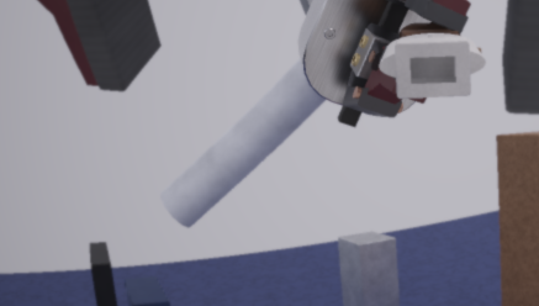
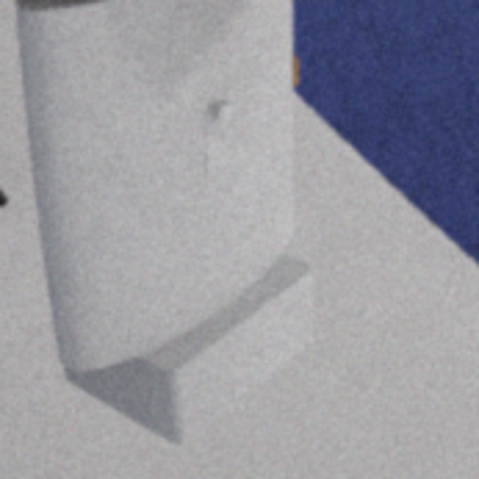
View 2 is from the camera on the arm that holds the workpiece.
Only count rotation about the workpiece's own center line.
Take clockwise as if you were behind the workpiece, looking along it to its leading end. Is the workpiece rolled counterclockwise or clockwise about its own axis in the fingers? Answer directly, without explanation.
clockwise
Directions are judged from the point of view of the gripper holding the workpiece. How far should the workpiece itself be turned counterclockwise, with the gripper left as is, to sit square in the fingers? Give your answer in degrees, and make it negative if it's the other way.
+27
